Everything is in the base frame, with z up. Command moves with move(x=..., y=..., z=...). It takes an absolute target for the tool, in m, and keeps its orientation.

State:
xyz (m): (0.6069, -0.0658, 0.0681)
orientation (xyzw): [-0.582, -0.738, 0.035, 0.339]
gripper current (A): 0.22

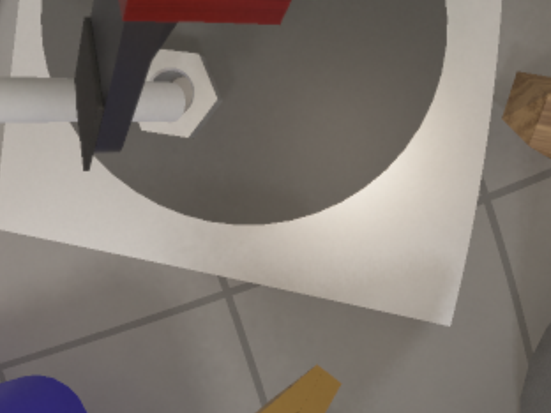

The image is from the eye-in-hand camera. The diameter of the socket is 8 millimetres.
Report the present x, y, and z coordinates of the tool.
(0.6069, -0.0658, 0.0681)
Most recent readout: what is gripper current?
0.22 A
